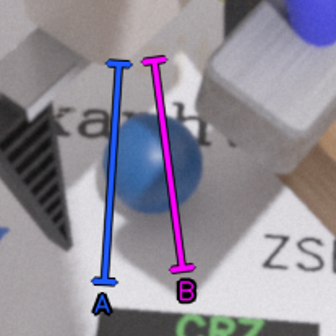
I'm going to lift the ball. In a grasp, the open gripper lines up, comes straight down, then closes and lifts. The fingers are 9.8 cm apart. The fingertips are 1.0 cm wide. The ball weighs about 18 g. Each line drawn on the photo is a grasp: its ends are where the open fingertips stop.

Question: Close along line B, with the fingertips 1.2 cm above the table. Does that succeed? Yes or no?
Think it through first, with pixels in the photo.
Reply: Open fingertips: (154, 60) and (182, 268)
Way in: clear.
The fingers overlap it by 2.7 cm from their tips.
Width at the pads: 3.7 cm
Once gripped, the pads press on it about 10° from head-on.
Weight: about 18 g
Center of mass: (152, 163), 0.6 cm horizontally from the middle of where it's gripped
The pads can hold that.
Answer: Yes
